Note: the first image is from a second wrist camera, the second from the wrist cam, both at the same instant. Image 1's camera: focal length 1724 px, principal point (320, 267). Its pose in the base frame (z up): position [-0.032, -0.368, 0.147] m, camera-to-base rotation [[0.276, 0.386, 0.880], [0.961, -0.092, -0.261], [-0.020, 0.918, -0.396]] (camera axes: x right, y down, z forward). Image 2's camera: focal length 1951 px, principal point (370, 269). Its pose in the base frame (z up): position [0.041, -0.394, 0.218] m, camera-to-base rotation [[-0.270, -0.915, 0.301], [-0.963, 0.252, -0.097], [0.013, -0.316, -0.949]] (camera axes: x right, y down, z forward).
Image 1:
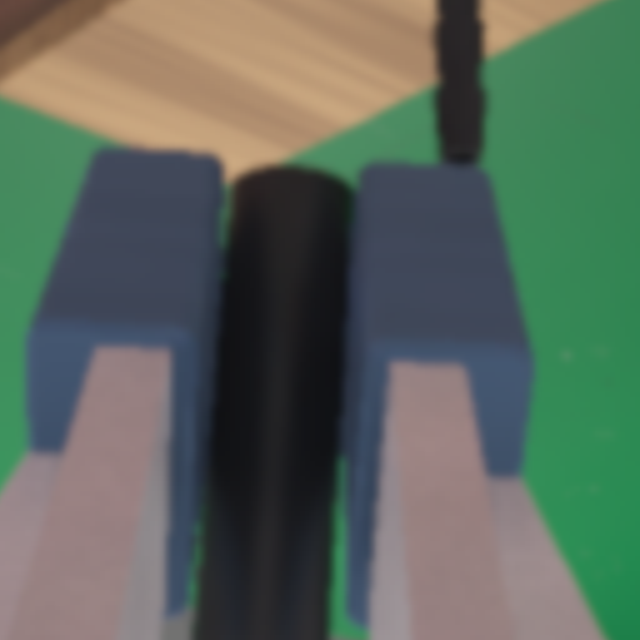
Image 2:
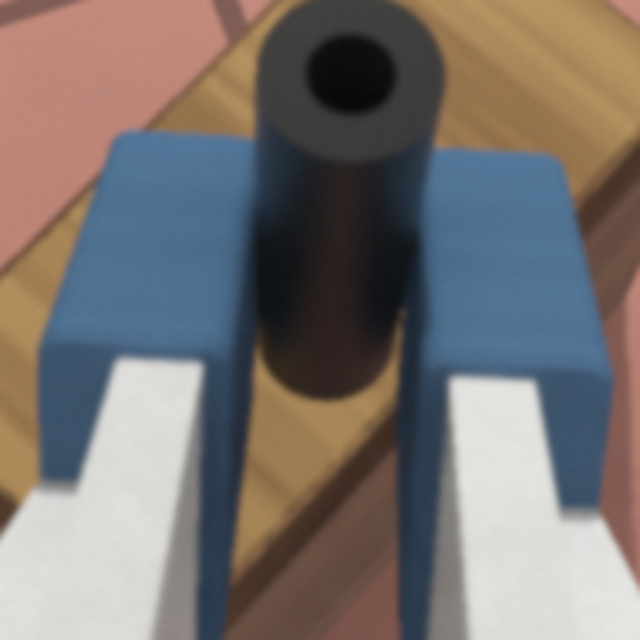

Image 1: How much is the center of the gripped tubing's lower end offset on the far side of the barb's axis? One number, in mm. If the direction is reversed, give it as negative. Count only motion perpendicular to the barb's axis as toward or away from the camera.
1
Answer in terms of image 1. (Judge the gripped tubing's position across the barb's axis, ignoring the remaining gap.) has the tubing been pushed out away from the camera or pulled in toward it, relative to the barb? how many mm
pushed out away from the camera, 1 mm
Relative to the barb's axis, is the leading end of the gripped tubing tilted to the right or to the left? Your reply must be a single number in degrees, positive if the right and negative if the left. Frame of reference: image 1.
2
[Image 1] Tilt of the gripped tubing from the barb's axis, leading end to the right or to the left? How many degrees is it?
right, 2°
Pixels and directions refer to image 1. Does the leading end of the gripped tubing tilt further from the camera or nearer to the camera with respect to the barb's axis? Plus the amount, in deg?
nearer, 3°
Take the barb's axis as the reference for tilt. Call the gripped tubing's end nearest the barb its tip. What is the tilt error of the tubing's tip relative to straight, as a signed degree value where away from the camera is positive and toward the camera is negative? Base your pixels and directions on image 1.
-3°
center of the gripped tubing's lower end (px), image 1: (293, 187)
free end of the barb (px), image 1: (460, 158)
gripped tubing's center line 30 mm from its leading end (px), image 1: (264, 588)
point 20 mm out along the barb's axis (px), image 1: (464, 414)
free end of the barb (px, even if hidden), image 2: (145, 363)
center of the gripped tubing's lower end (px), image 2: (325, 336)
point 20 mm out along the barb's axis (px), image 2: (112, 271)
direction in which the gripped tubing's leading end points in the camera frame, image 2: [-0.05, 0.37, 0.93]
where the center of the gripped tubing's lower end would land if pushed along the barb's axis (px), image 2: (325, 344)
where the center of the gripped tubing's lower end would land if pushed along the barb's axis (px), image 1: (293, 164)
